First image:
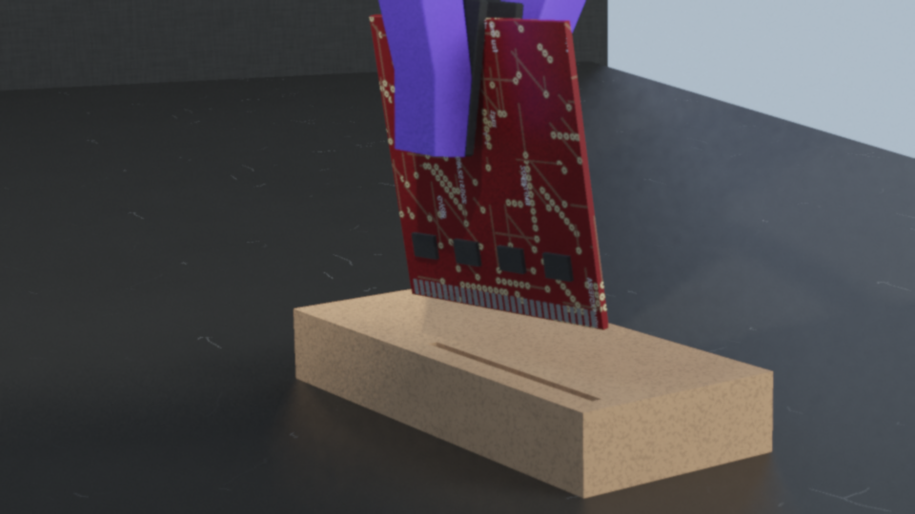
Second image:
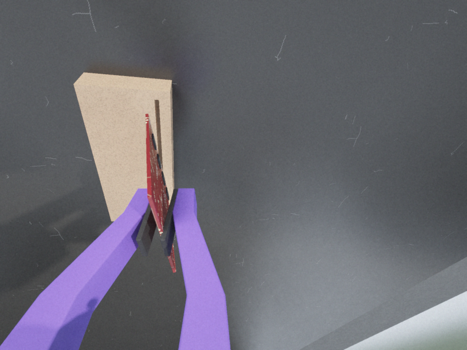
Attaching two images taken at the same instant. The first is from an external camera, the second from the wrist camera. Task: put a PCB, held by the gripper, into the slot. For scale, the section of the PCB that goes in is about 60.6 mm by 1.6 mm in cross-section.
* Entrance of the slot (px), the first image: (509, 369)
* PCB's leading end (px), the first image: (505, 310)
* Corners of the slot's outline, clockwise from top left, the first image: (427, 343), (437, 342), (601, 399), (591, 401)
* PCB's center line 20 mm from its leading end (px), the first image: (493, 222)
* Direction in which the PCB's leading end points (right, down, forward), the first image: [0.14, 0.95, 0.27]
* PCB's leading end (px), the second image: (157, 156)
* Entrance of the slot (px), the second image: (159, 143)
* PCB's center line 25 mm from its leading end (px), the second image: (159, 182)
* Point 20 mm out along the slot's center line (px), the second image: (156, 161)
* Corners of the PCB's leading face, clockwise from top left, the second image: (145, 115), (148, 114), (167, 187), (164, 188)
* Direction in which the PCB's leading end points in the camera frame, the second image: [-0.26, -0.66, 0.70]
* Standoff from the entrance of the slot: 13 mm
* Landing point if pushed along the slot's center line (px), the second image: (159, 144)
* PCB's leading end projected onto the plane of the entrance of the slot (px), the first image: (506, 368)
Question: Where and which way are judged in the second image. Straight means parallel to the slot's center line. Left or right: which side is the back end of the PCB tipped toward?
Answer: Right
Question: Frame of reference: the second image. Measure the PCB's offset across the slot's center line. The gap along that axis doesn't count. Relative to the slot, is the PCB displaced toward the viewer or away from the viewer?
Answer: Away from the viewer
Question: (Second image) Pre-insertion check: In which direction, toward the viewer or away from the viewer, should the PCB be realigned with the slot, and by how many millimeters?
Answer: Toward the viewer, 1 mm
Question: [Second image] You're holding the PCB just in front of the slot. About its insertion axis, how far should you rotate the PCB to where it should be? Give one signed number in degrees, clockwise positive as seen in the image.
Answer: +8.0°
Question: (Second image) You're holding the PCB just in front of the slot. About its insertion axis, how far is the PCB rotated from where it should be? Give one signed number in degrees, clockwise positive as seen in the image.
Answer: -8.0°
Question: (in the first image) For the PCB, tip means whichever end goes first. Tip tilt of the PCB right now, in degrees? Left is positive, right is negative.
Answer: -6.7°
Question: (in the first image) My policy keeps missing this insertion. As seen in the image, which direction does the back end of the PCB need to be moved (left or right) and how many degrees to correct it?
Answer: Right, 6.7 degrees
